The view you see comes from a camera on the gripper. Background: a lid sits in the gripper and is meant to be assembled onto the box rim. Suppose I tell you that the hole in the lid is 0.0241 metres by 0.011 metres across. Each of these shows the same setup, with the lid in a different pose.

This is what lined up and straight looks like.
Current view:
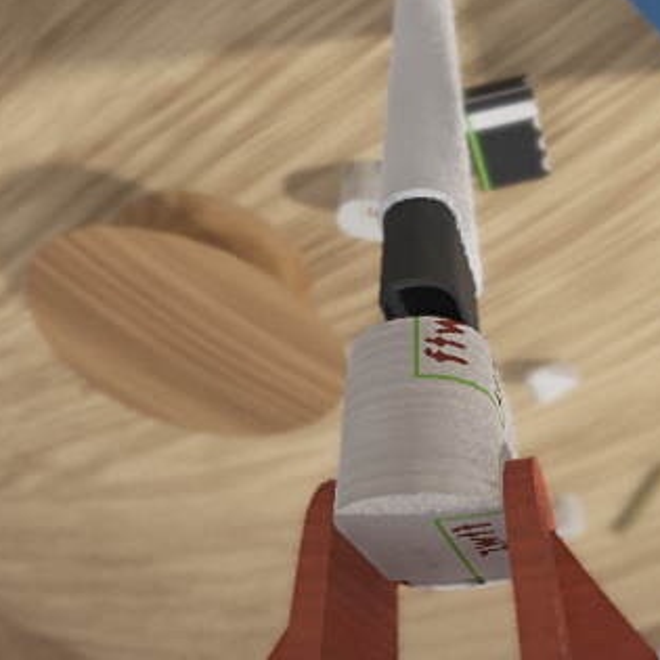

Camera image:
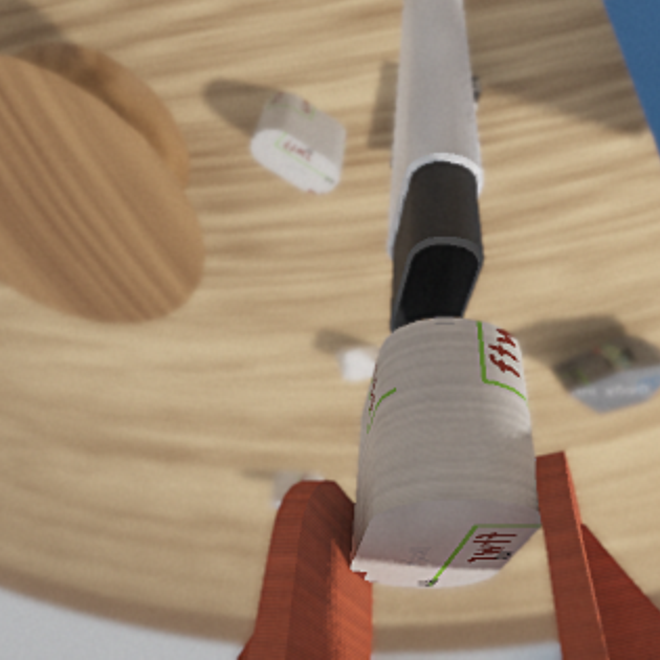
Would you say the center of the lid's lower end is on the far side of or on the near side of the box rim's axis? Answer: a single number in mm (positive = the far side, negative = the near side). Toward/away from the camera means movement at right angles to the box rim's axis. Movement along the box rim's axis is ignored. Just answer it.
0.0
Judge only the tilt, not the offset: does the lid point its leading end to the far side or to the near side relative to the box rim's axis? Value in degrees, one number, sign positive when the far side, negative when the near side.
0
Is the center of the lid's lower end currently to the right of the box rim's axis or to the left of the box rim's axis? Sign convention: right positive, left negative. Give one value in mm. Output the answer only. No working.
0.0
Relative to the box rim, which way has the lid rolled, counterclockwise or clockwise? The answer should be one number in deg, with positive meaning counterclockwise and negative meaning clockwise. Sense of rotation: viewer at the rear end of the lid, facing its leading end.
0
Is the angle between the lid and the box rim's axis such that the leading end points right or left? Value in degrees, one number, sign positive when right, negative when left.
0
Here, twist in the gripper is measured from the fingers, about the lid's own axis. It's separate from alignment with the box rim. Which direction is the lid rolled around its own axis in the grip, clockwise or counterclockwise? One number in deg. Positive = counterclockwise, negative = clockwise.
-25
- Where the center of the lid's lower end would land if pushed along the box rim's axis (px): (434, 296)

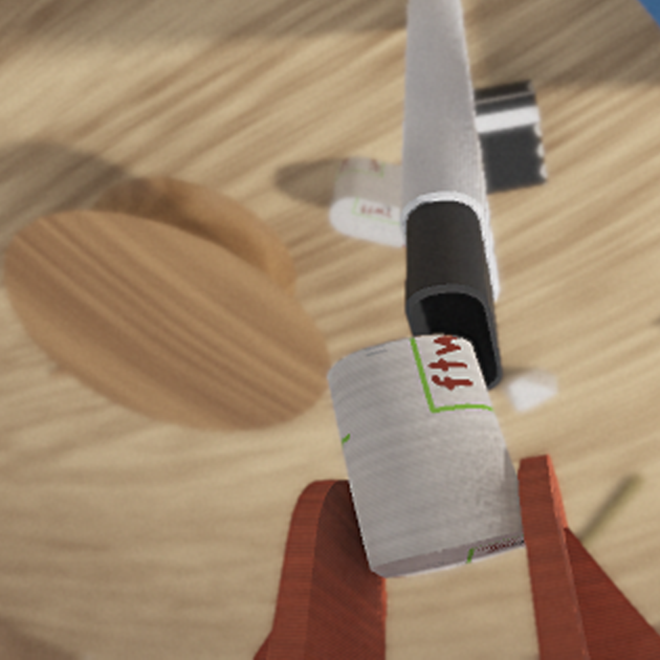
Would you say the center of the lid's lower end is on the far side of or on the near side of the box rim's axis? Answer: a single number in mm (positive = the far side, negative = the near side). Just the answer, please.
-1.5
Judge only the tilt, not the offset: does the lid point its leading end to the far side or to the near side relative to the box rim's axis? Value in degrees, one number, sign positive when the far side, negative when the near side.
-16
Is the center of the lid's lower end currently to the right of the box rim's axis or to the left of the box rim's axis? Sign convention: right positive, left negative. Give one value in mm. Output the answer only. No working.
-5.8
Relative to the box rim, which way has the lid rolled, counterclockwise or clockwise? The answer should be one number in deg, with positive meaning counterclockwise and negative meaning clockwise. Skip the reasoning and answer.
-6
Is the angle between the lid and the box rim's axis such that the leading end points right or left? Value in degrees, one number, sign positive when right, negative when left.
-13
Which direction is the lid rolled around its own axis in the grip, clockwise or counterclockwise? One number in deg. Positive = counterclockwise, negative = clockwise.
-12
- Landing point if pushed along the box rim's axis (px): (405, 339)

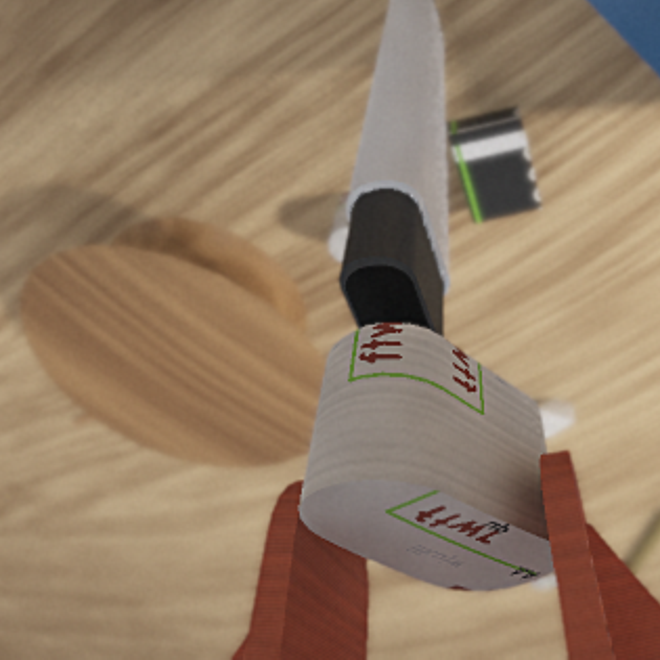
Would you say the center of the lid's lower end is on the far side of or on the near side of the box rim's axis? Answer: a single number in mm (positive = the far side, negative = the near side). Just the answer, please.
1.9
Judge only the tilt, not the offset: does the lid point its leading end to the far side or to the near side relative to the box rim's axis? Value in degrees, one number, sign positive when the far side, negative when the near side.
1
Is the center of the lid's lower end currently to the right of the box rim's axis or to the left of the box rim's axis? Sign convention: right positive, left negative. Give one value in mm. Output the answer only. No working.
5.4
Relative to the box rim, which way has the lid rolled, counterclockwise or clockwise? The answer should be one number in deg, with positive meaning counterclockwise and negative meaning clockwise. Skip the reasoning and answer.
29
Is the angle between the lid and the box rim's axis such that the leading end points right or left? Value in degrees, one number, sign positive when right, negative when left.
0
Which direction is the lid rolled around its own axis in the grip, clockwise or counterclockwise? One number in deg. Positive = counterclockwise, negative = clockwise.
29
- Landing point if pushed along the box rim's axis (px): (437, 335)
